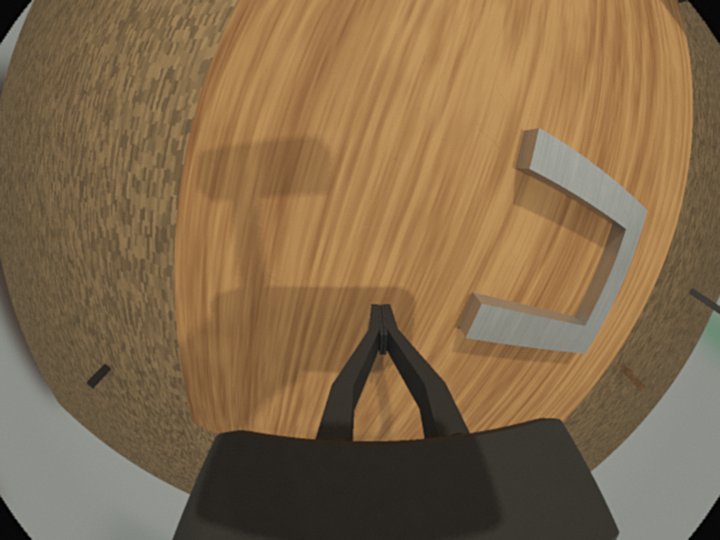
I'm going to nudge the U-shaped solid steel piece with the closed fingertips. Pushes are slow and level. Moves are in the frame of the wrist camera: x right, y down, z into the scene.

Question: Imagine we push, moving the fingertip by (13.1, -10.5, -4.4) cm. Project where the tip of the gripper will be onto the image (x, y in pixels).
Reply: (569, 161)

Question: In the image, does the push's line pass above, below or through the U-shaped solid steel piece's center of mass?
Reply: Above it

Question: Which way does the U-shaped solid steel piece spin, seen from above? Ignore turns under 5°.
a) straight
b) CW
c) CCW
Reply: b

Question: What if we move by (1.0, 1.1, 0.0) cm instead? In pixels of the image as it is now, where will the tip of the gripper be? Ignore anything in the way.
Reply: (395, 329)

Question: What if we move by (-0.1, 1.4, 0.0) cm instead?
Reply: (378, 333)

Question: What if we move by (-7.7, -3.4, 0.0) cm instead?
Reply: (268, 263)

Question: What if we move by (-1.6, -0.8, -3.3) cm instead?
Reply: (356, 309)
